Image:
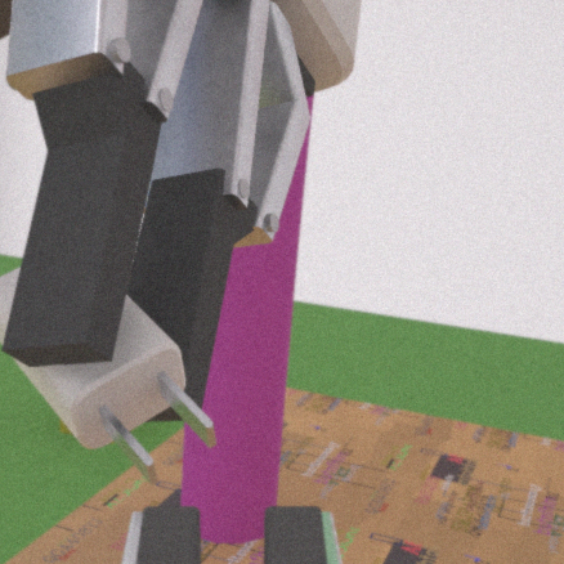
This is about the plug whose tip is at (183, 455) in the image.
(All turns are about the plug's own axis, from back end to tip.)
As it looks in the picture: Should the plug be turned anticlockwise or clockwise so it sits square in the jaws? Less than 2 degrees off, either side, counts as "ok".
anticlockwise
